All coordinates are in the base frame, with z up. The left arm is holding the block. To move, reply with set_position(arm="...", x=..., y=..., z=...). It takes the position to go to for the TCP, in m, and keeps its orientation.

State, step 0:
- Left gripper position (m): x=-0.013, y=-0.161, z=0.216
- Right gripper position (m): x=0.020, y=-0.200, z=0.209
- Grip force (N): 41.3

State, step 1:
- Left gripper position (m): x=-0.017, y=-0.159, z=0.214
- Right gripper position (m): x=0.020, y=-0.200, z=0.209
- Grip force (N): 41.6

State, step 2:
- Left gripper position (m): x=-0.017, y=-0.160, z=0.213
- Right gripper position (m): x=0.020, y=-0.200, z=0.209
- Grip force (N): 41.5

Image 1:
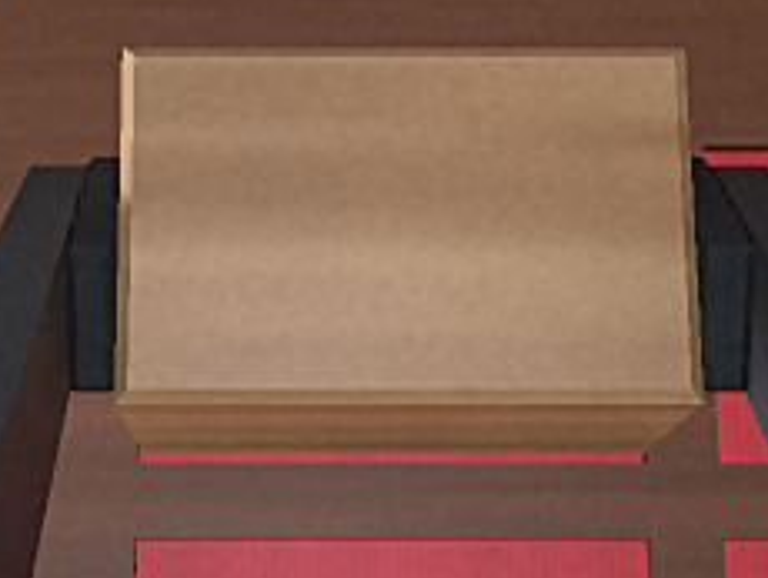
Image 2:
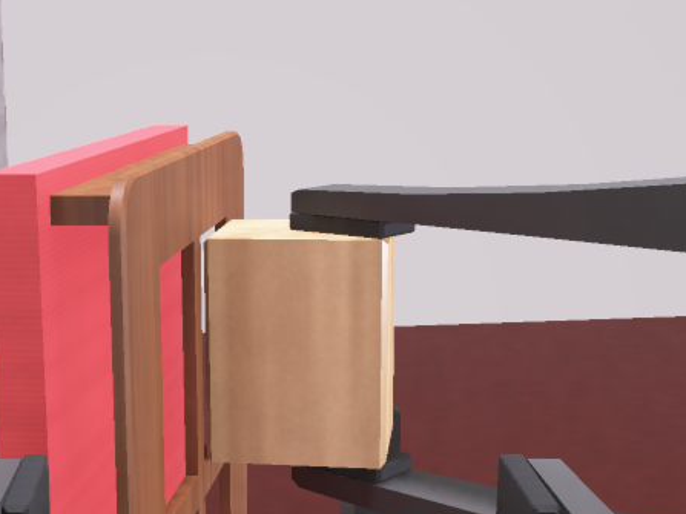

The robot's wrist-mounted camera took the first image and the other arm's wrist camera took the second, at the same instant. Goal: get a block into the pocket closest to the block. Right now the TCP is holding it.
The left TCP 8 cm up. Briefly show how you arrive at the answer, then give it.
Now at x=-0.017, y=-0.160, z=0.213
Move by x=0.000, y=0.000, z=0.080
x: -0.017 + 0.000 = -0.017
y: -0.160 + 0.000 = -0.160
z: 0.213 + 0.080 = 0.293
Answer: set_position(arm="left", x=-0.017, y=-0.160, z=0.293)
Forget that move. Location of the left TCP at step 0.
x=-0.013, y=-0.161, z=0.216
